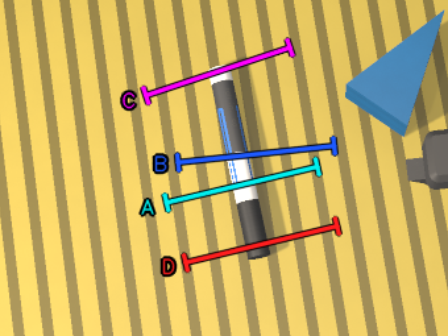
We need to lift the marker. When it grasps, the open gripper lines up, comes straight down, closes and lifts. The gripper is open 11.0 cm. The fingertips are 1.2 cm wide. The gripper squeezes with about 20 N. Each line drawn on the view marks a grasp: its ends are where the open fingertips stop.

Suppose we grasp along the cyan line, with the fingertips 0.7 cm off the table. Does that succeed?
Yes
